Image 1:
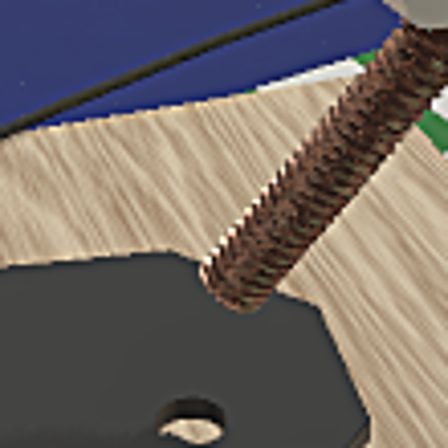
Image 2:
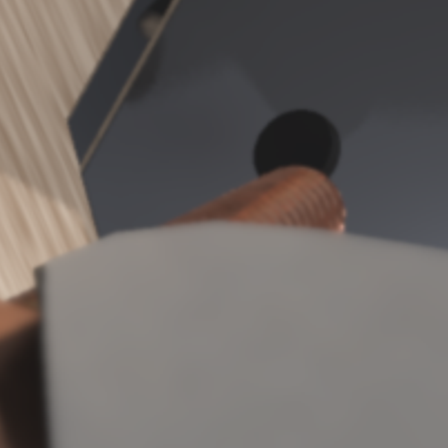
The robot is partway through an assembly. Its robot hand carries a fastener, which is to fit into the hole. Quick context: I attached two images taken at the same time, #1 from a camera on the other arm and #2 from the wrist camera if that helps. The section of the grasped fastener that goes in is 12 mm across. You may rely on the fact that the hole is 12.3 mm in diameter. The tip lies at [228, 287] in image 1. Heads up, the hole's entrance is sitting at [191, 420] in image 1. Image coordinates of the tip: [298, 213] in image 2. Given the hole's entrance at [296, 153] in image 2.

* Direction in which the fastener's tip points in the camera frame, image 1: [-0.54, 0.75, 0.38]

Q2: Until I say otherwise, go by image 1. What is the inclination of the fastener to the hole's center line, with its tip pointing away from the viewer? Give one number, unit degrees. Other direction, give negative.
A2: 2.0

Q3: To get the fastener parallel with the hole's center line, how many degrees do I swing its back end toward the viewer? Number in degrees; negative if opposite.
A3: -2.0
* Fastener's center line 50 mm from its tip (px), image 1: [416, 63]
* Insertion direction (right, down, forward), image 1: [0.00, 0.91, 0.40]
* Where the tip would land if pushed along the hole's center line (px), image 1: [226, 413]
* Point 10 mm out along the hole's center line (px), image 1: [191, 375]
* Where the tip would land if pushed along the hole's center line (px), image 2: [254, 169]
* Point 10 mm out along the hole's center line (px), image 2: [314, 166]

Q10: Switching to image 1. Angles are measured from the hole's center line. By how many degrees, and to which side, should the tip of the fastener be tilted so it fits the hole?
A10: 33.1° to the right

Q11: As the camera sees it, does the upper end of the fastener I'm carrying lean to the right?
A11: Yes

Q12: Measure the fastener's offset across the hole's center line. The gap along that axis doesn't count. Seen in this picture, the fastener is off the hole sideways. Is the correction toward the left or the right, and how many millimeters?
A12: Toward the left, 5.9 mm
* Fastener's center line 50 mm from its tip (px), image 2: [91, 331]
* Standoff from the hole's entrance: 26.9 mm

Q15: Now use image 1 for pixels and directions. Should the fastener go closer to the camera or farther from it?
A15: Closer

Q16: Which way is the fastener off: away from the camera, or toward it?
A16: away

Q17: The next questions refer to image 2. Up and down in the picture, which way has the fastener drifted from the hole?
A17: Down

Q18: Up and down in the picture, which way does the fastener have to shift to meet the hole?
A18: Up
